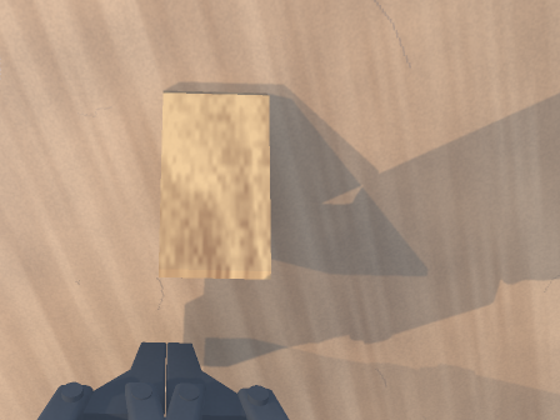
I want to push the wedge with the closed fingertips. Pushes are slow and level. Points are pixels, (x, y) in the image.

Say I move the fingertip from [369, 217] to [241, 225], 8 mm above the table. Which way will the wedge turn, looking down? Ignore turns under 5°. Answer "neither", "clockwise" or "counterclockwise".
clockwise

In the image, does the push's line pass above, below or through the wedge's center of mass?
Below it

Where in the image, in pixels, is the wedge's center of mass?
[212, 195]

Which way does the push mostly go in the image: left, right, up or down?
left
